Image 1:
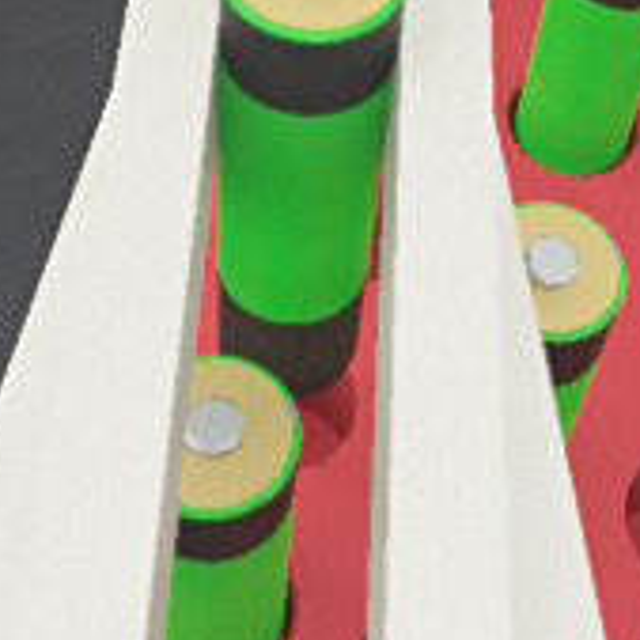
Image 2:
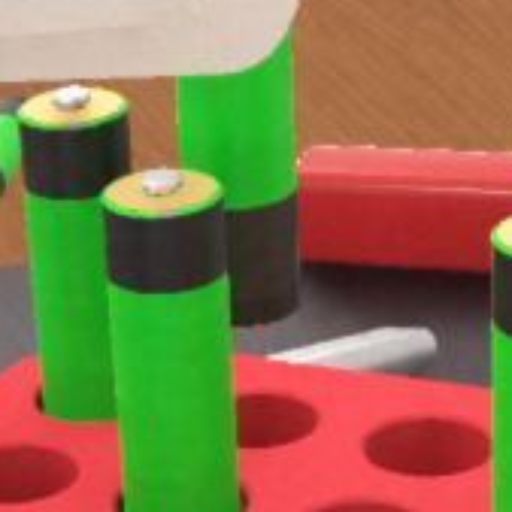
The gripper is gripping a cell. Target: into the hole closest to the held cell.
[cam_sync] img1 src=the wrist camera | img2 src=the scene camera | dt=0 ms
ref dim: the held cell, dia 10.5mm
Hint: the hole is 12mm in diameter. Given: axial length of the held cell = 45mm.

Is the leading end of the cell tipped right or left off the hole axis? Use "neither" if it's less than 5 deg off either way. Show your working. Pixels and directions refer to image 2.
Leading end at (245, 306)
20 mm back along its center line: (235, 106)
If it were straight, that would be at (235, 106)
The difference has a component of 0.1 px right
At about 11.12 px/mm, that's 0.1 / 11.12 = 0.0 mm
Its upper end leans asin(0.0 / 20) = 0° that way
So: neither
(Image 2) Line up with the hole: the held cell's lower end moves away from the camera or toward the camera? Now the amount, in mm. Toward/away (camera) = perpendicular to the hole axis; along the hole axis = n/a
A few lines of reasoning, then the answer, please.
Image 2: leading end at (245, 306), hole at (256, 418)
Image 1: leading end at (287, 336), hole at (283, 399)
Let g be the gap along the axis, d the offset away from image 2's camera, and s the offset to the right in image 2
s ≈ -0.5 mm
In image 2 it looks 10.5 mm out along the axis: 0.89 g + 0.45 d = 10.5
In image 1 it looks 0.0 mm across the axis (right is positive): -0.98 d - 0.19 s = 0.0
Solving: g = 11.7 mm, d = 0.1 mm
So: Toward, 0.1 mm
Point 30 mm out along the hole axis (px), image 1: (298, 201)
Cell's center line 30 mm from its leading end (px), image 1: (304, 107)
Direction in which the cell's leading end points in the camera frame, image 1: [-0.12, 0.62, 0.77]
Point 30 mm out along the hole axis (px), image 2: (241, 124)
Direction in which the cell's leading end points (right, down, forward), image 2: [0.10, 0.89, 0.44]
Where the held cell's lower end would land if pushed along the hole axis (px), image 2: (250, 417)
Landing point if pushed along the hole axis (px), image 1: (282, 405)
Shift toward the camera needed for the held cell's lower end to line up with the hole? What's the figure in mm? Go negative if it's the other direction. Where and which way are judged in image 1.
-0.5
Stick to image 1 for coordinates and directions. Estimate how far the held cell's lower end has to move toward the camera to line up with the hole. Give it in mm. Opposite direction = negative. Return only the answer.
-0.5
